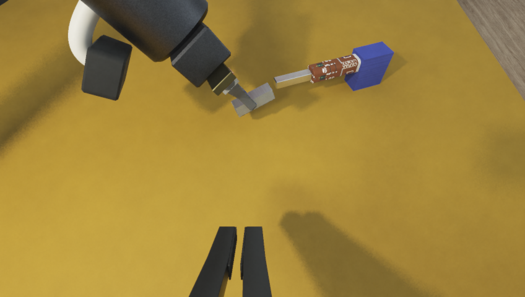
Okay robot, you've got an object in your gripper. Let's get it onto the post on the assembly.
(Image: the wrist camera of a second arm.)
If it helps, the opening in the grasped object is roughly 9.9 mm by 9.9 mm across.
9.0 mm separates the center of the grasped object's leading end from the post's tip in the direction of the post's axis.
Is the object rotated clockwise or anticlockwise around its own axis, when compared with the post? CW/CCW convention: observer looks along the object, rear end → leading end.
clockwise
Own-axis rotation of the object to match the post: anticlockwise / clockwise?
anticlockwise
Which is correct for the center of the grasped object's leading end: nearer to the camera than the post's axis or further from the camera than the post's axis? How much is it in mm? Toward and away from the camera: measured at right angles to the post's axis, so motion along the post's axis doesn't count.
Can't tell exactly from this view: probably between 16 mm nearer and 2 mm further. A closer look or another angle would help.
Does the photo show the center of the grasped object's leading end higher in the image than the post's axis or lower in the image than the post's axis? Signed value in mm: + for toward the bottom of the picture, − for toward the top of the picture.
+7
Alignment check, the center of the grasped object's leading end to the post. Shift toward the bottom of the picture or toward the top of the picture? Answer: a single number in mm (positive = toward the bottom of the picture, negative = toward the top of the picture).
-7
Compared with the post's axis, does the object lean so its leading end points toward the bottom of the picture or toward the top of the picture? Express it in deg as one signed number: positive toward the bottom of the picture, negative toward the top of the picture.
-13
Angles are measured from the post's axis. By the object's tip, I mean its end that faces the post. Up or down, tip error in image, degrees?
Up 13°
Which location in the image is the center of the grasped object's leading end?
(270, 91)
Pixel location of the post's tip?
(274, 83)
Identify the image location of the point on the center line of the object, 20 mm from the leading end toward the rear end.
(254, 99)
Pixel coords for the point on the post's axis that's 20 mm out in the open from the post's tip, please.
(257, 87)
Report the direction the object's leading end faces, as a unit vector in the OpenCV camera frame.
[0.88, -0.47, 0.08]
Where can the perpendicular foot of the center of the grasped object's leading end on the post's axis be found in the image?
(267, 85)
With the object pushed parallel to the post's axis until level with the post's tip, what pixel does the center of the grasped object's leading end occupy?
(278, 89)
